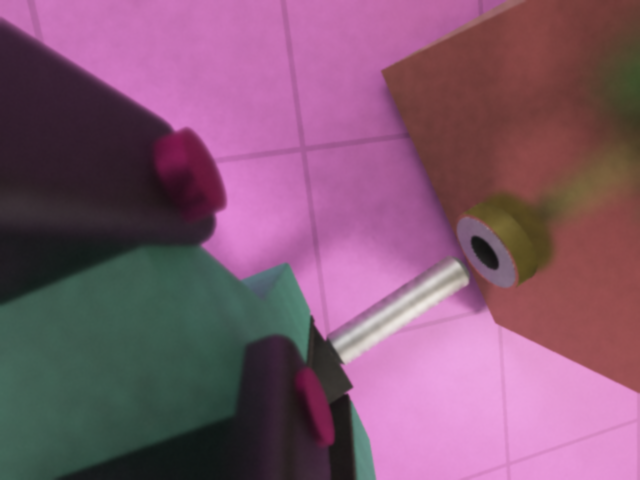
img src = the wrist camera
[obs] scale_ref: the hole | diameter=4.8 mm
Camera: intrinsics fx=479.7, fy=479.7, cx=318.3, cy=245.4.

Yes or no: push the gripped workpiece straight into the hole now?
No. Tilt the gripped workpiece's rear end 6° towards the camera, pivoting on its leading end. Then push it straight in.
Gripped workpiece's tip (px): (461, 267)
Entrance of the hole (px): (484, 252)
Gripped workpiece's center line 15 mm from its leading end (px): (353, 338)
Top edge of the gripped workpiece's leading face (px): (454, 257)
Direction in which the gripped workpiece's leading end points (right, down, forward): [0.84, -0.54, 0.07]
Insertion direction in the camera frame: [0.84, -0.51, 0.16]
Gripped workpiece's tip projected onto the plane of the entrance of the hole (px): (484, 252)
